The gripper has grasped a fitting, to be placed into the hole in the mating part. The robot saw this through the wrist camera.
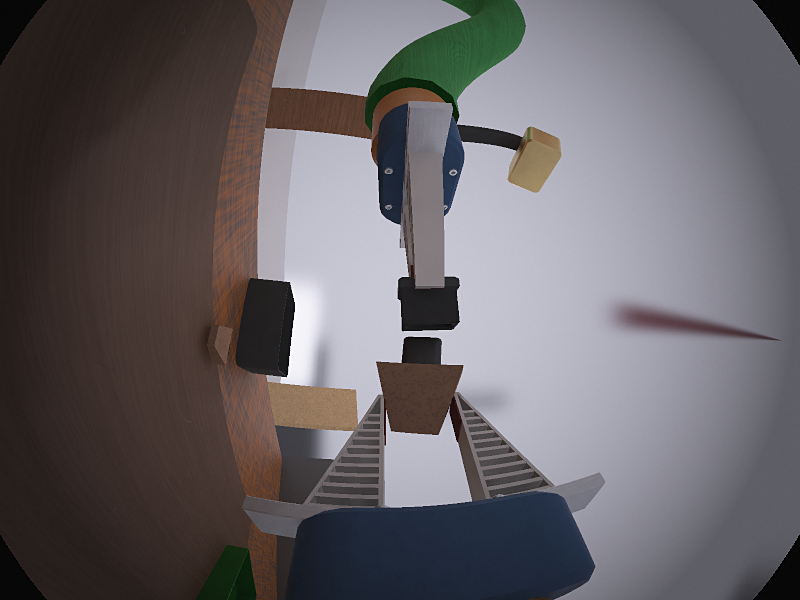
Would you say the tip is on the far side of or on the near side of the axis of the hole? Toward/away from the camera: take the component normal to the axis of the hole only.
Far side
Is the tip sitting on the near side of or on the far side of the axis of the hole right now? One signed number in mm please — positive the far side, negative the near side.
10.1
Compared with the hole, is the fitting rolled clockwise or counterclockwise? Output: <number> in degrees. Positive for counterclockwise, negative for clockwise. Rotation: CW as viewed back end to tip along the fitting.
12
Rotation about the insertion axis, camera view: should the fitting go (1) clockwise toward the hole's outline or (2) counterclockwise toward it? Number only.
1
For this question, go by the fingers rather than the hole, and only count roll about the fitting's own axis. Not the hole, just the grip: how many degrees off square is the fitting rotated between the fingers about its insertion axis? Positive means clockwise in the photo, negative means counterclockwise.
-11°
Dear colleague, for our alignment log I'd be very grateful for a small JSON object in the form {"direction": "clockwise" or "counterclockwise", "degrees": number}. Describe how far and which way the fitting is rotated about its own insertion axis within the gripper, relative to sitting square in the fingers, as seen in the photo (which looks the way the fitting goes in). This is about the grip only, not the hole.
{"direction": "counterclockwise", "degrees": 11}
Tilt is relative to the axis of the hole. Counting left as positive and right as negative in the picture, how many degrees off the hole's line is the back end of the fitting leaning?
7°
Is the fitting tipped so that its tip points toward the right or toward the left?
Its tip points toward the right.
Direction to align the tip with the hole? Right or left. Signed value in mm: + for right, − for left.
3.9
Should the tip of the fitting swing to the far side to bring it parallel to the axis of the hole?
No
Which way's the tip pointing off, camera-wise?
Away from the camera.
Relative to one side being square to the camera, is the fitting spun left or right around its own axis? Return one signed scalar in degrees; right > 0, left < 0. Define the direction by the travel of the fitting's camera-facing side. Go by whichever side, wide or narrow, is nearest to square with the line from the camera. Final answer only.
-7
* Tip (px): (422, 339)
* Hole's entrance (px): (429, 327)
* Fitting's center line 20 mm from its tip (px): (419, 376)
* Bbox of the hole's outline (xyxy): [407, 324, 452, 330]
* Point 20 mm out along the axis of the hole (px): (432, 368)
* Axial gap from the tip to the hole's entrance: 3.6 mm
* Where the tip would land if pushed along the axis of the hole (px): (422, 332)
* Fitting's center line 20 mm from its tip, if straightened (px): (424, 377)
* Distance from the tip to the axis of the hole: 10.9 mm
